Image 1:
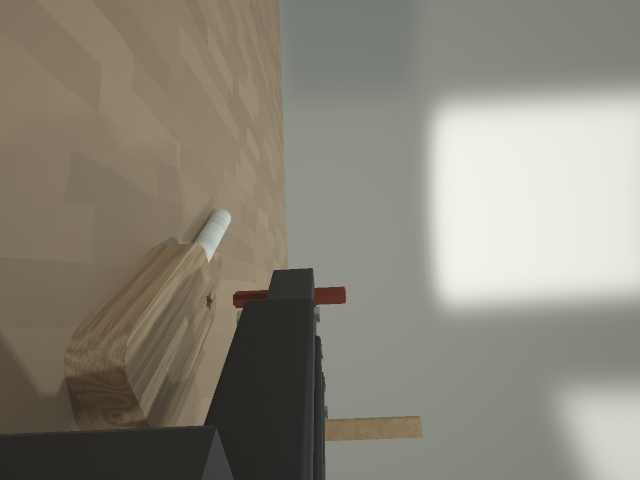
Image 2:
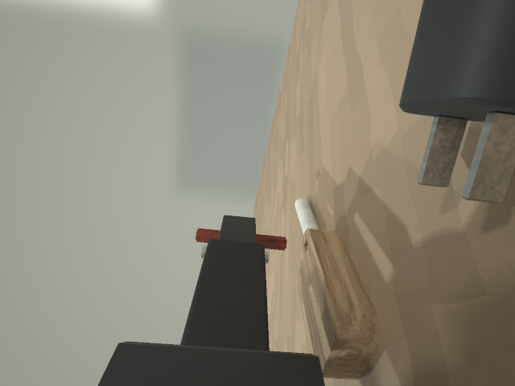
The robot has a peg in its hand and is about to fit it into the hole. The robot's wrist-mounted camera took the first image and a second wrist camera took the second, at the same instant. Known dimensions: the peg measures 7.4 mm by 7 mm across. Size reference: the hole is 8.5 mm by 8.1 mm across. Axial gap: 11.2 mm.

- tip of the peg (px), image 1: [234, 299]
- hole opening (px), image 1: [209, 301]
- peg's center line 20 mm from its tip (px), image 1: [279, 297]
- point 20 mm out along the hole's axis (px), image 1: [254, 298]
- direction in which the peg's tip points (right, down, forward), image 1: [-1.00, 0.05, 0.02]
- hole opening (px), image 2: [306, 245]
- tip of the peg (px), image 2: [285, 243]
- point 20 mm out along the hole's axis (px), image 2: [270, 242]
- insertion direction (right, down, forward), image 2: [0.99, 0.10, 0.06]
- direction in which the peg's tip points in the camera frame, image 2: [0.99, 0.11, 0.06]
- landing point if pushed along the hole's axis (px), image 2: [306, 245]
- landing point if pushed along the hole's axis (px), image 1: [209, 301]

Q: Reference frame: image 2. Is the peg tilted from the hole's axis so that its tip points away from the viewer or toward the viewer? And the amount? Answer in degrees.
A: 0°

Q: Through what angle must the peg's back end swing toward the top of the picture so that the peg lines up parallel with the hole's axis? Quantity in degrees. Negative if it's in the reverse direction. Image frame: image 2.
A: 0
